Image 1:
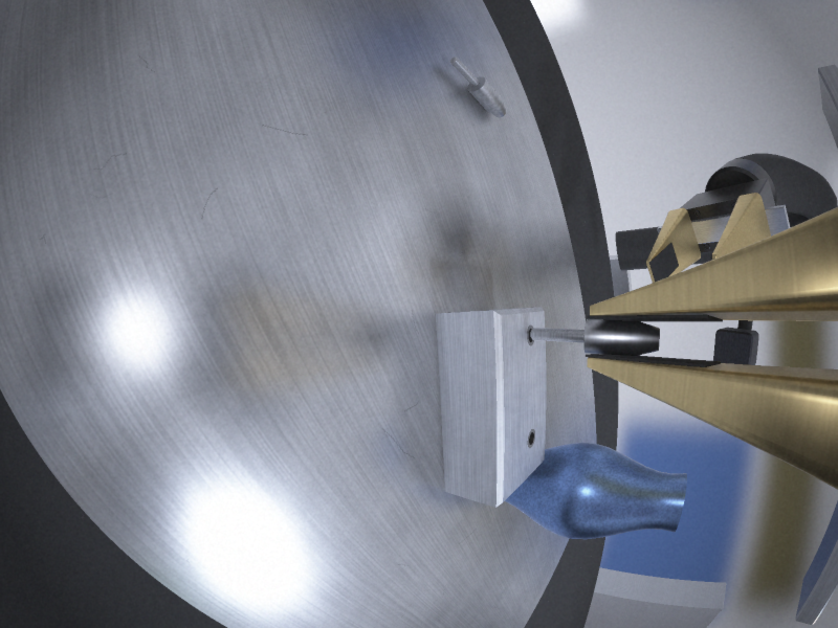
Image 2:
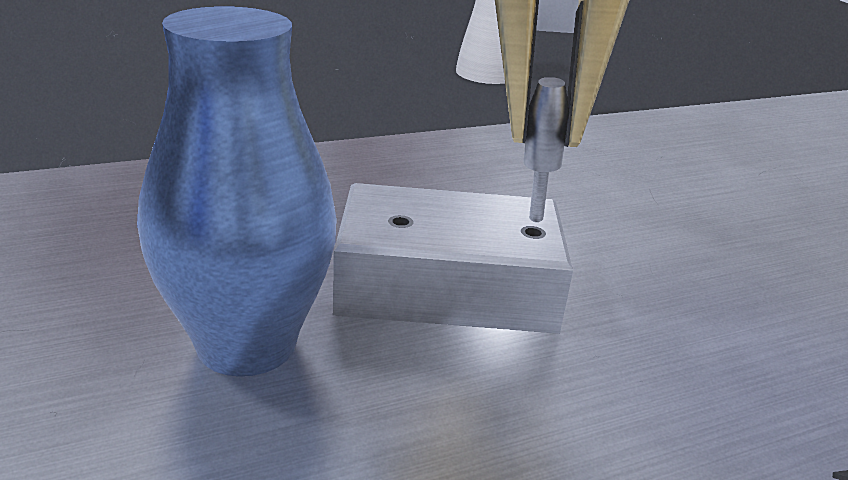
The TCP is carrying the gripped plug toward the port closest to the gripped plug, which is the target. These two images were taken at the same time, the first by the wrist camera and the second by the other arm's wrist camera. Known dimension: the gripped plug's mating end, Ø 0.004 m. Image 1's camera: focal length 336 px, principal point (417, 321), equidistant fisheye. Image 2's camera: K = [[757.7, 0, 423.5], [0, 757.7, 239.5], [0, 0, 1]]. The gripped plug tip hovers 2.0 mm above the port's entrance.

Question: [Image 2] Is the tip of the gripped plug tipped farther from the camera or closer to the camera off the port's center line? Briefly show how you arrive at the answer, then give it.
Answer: Tip at (536, 219)
30 mm back along its center line: (547, 121)
If it were straight, that would be at (553, 118)
The difference has a component of 3.2 px closer to the camera
At about 1.4 px/mm, that's 3.2 / 1.4 = 2.3 mm
Its rear end leans asin(2.3 / 30) = 4° that way, so its tip points farther from the camera
=> Farther
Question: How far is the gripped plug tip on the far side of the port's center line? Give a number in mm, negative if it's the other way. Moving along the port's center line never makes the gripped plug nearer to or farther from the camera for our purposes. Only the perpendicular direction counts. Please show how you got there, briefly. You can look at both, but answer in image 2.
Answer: Image 2: tip at (536, 219), port at (533, 232)
Image 1: tip at (531, 333), port at (530, 335)
Let g be the gap along the axis, d the offset away from image 2's camera, and s the offset to the right in image 2
s ≈ 0.2 mm
In image 2 it looks 3.6 mm out along the axis: 0.87 g + 0.49 d = 3.6
In image 1 it looks 0.3 mm out along the axis: 0.92 g - 0.38 d + 0.03 s = 0.3
Solving: g = 1.9 mm, d = 3.9 mm
=> +3.9
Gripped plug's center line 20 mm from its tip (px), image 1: (592, 336)
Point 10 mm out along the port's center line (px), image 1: (558, 335)
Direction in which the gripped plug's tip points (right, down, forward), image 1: [-0.79, -0.03, 0.61]
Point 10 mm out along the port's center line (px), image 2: (538, 200)
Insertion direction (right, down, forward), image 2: [-0.07, 0.86, 0.51]
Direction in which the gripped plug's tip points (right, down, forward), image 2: [-0.01, 0.82, 0.57]
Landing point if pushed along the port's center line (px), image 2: (535, 225)
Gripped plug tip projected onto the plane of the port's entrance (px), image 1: (526, 333)
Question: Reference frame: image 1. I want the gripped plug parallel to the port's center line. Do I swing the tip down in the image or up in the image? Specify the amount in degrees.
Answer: 3° down
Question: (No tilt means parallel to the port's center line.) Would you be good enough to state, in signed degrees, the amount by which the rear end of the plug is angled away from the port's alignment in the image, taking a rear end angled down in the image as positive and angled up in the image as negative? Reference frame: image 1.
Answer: +3°
